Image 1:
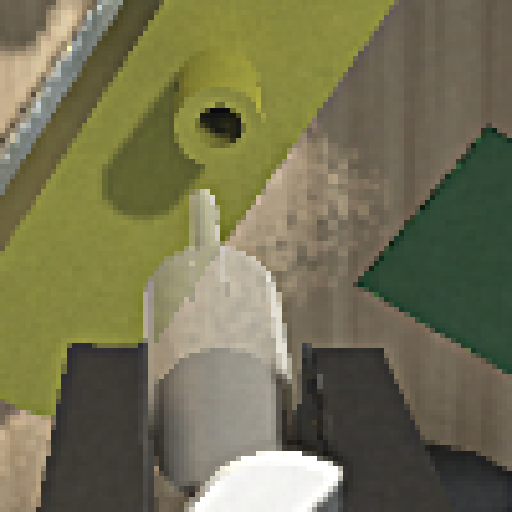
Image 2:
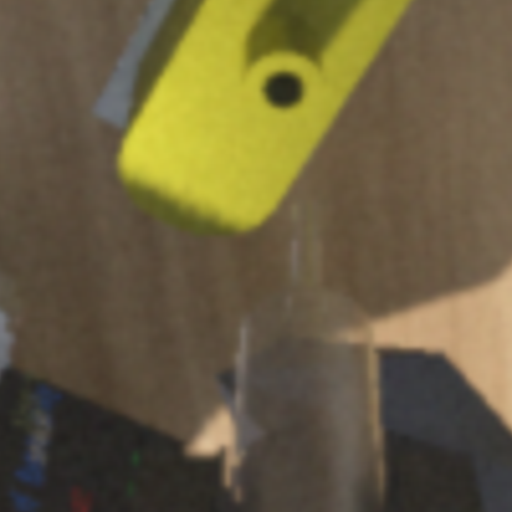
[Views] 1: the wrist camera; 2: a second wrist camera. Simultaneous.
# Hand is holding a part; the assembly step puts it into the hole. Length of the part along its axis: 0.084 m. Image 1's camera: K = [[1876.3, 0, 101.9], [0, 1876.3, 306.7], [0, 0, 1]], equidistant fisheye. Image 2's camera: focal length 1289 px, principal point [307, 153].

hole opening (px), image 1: [218, 127]
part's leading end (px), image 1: [202, 201]
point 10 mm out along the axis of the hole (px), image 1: [220, 163]
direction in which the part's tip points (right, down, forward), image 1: [0.01, -0.48, 0.87]
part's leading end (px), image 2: [307, 208]
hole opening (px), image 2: [283, 89]
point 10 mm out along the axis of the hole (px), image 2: [285, 127]
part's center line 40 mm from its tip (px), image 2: [307, 461]
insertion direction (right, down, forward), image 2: [-0.03, -0.51, 0.86]
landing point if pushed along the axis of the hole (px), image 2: [300, 105]
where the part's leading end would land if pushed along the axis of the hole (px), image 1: [201, 108]

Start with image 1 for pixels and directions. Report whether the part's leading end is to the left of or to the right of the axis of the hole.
left

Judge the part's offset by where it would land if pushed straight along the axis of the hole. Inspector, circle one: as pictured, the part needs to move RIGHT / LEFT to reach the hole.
Right

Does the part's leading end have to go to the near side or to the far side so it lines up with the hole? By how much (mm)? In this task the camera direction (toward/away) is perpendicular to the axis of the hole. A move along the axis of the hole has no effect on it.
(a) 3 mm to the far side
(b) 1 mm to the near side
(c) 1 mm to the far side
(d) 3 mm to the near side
a

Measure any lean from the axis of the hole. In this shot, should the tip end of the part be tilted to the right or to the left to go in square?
It should be tilted to the right.

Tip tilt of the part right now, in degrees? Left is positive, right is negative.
+2.0°

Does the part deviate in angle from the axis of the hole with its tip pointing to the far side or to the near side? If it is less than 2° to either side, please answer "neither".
neither
